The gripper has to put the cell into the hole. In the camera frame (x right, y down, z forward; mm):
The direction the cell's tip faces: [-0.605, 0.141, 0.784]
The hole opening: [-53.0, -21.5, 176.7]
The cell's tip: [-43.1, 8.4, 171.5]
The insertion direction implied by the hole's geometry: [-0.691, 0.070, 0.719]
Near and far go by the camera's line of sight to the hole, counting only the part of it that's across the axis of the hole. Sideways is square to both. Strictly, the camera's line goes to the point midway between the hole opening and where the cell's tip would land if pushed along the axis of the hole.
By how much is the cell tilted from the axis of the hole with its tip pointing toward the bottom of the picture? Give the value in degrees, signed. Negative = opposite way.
5
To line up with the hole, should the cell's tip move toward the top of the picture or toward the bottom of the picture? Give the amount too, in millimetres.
up, 30.7 mm
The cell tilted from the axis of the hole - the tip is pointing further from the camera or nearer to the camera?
further
